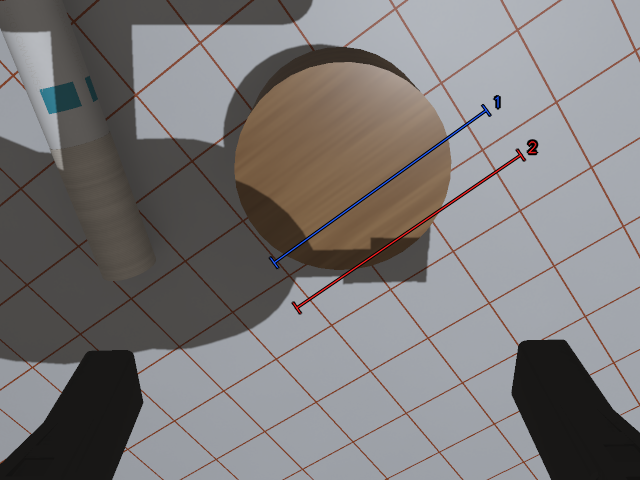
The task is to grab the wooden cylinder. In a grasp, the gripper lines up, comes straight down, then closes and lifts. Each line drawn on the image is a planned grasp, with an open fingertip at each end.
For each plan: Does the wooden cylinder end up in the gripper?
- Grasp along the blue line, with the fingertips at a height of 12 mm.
Yes.
